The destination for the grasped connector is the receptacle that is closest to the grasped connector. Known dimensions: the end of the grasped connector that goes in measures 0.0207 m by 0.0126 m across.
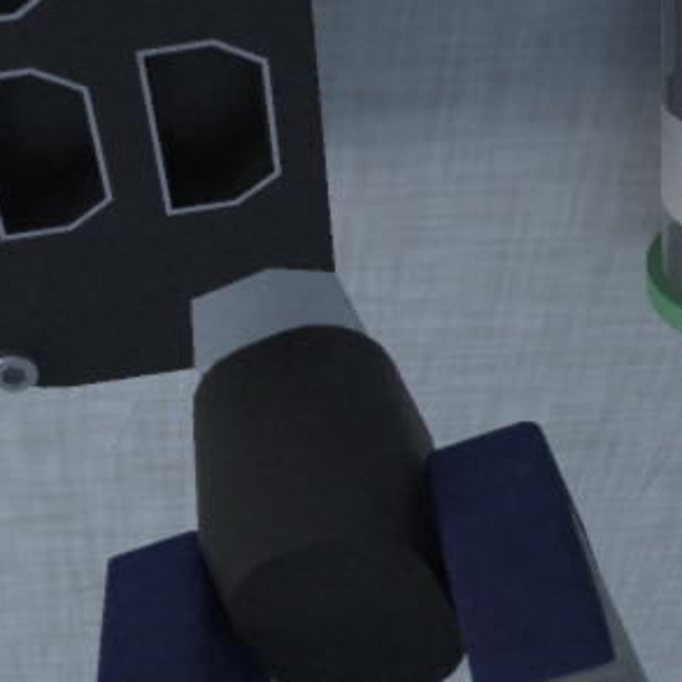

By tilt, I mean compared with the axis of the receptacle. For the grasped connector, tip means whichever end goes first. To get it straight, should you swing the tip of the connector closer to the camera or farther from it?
closer
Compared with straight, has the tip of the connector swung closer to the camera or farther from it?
farther
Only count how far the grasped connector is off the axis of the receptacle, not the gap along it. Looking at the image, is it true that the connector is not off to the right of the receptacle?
No
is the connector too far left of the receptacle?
no
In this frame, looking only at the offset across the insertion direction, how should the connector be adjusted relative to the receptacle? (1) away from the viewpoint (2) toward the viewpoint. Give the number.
2
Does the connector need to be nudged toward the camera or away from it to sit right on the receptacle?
Toward it
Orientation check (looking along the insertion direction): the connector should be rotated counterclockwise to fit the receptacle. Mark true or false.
False
